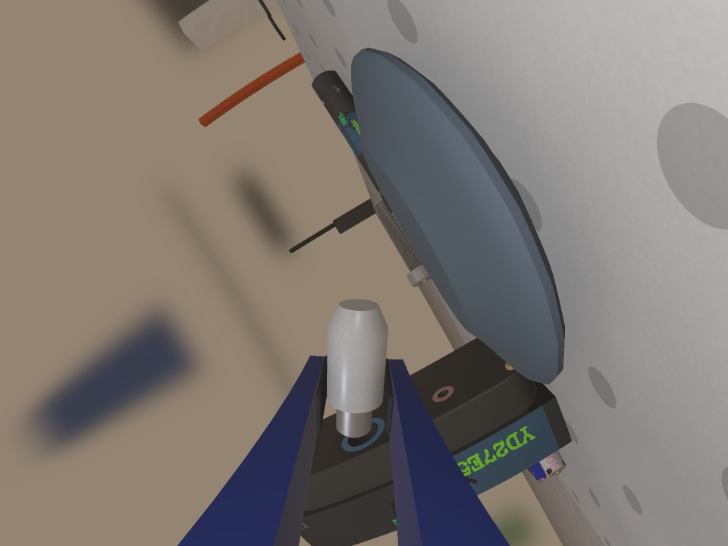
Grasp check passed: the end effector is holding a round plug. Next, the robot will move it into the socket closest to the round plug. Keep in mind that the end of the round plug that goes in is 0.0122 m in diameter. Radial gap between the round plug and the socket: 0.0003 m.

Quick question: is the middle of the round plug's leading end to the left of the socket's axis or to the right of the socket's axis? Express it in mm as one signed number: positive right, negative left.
-2
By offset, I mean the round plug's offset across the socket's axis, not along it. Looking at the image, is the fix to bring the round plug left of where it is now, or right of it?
The fix is to bring it right.
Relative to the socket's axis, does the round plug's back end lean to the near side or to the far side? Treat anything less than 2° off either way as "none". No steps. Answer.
Near side
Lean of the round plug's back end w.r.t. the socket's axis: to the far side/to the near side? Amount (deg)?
Near side, 16°
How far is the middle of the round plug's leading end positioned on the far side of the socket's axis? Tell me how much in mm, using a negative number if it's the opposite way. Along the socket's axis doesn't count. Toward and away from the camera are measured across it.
-1
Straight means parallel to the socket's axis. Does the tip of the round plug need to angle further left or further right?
Further right
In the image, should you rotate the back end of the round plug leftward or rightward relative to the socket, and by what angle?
Leftward, 30°
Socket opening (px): [363, 434]
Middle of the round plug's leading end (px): [353, 430]
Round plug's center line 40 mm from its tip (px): [357, 325]
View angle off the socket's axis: 61°
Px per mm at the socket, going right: 2.8
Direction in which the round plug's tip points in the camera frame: [-0.05, 0.98, 0.21]
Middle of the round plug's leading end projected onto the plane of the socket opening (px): [359, 438]
